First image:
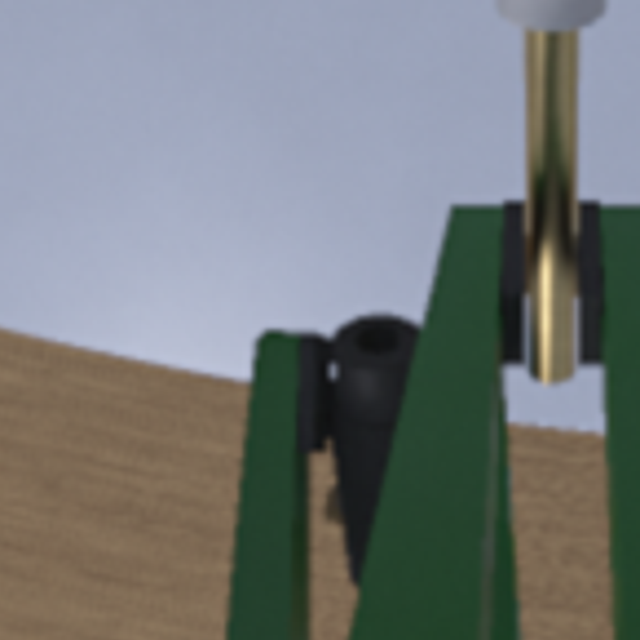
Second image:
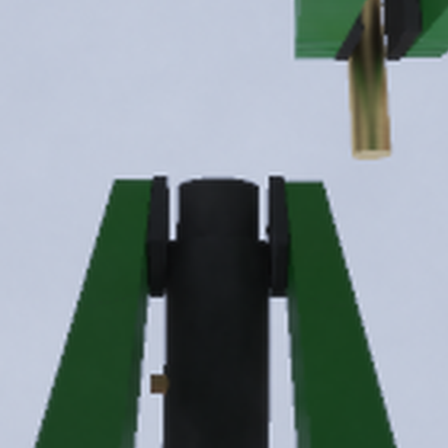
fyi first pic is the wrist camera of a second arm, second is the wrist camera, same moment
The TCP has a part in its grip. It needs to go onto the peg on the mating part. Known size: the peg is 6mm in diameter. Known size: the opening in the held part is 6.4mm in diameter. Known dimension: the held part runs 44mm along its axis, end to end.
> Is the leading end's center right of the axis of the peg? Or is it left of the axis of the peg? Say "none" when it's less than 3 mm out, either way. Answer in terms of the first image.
left

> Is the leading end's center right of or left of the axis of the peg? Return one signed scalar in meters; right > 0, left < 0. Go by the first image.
-0.0216

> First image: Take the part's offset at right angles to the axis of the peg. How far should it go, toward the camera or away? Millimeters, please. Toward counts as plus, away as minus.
+10.8 mm

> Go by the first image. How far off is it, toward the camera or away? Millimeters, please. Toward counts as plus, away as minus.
-10.8 mm
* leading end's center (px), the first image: (378, 339)
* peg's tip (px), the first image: (551, 369)
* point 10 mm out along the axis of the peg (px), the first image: (551, 430)
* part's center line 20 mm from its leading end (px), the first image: (388, 453)
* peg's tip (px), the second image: (371, 155)
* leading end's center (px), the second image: (218, 186)
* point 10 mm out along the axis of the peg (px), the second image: (374, 221)
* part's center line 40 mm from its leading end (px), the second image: (215, 446)
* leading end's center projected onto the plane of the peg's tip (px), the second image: (218, 170)
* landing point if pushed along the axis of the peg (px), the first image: (376, 324)
